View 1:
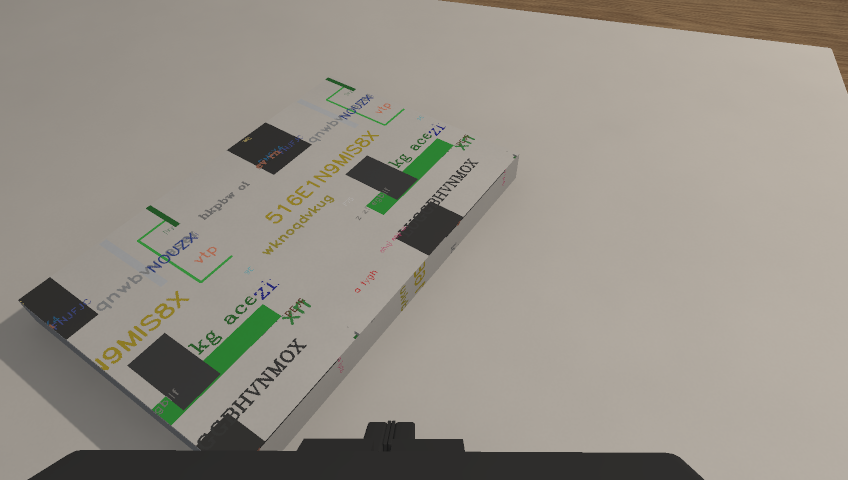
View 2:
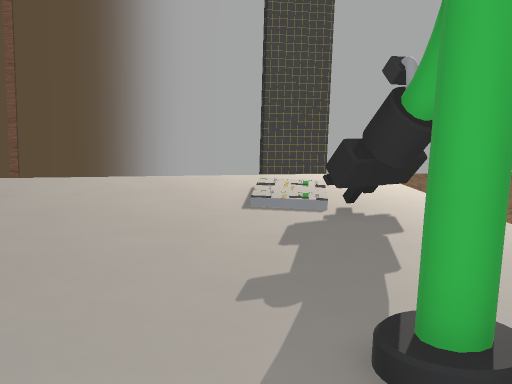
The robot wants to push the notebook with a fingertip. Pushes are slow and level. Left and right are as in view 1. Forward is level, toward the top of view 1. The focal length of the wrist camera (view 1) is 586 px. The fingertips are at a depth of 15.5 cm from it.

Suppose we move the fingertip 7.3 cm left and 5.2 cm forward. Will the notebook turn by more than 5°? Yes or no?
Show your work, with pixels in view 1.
The push goes from [391, 444] to [173, 287].
In view 1, it goes mostly left.
The center of mass is at [299, 231]. Projected to the push's height, it's at [297, 226].
The push's line passes below the center of mass.
Pushing left, below the center of mass, turns it clockwise.
Answer: Yes
